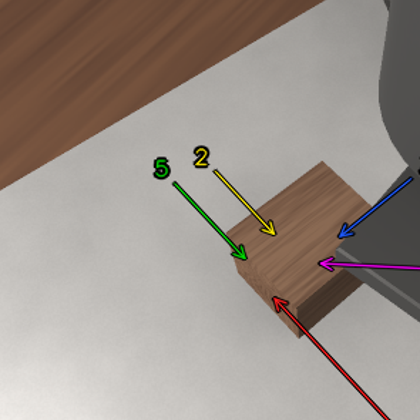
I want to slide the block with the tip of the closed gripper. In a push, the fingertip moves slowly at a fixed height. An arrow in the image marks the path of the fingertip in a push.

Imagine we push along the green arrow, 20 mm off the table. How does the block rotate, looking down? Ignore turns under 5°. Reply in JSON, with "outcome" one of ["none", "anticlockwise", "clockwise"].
{"outcome": "anticlockwise"}
